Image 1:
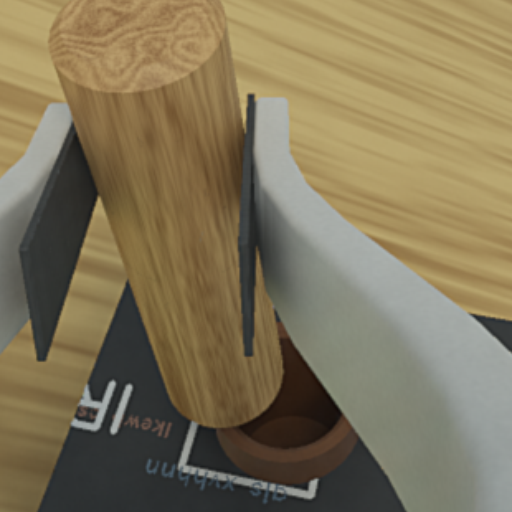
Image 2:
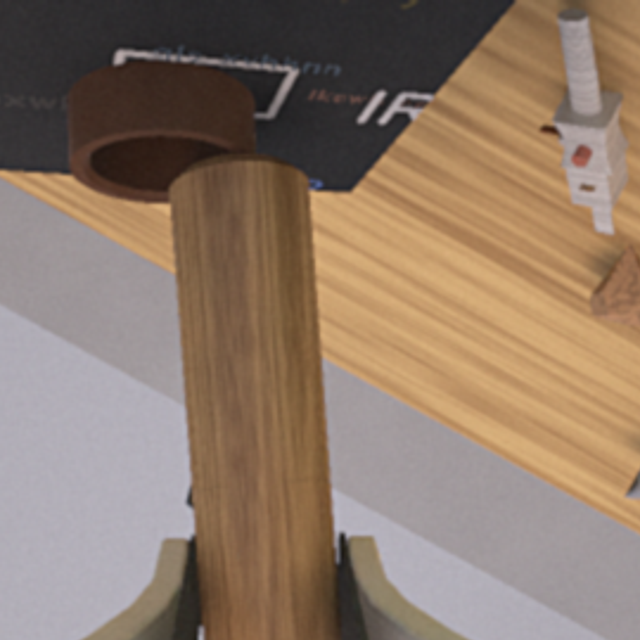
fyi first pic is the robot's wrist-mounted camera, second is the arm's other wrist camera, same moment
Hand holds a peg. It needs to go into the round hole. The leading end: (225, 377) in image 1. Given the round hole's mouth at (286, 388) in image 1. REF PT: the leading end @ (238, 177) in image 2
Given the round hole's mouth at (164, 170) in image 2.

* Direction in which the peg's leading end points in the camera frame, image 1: [0.09, 0.66, 0.75]
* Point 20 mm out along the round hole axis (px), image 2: (168, 294)
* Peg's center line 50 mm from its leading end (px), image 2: (261, 482)
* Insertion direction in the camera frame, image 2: [-0.03, -1.00, -0.01]
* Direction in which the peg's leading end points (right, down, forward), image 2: [-0.07, -1.00, -0.01]
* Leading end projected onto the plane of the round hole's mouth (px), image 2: (238, 174)
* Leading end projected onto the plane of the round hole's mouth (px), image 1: (225, 378)

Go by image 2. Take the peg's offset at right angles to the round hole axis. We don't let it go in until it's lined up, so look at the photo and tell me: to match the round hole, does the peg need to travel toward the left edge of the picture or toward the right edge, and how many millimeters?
Toward the left edge, 12 mm

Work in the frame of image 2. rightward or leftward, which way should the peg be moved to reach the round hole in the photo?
leftward

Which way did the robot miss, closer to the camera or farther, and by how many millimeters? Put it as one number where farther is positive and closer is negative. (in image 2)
+2 mm

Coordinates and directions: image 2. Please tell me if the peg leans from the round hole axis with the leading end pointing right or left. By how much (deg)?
Left, 2 deg

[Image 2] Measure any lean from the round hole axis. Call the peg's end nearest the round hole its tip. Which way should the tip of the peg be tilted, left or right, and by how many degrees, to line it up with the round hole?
Right, 2 degrees

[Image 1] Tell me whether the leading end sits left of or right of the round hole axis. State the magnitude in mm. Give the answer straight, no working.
Left, 12 mm

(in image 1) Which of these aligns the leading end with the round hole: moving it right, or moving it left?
Right
